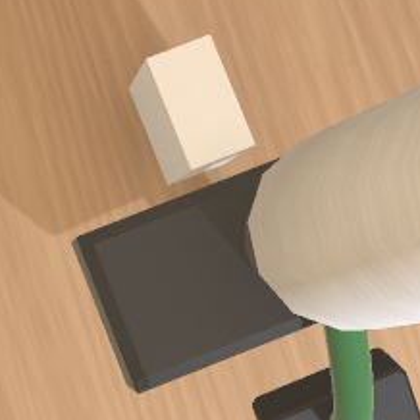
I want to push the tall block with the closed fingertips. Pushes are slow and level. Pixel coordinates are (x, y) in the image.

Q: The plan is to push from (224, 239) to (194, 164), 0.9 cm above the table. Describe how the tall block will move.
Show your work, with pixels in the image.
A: In the image, it goes mostly up.
The center of mass is at (187, 114). Projected to the push's height, it's at (178, 123).
The push's line passes through the center of mass.
Pushing up, through the center of mass, slides it with almost no turn.
Answer: It slides along with almost no turn.
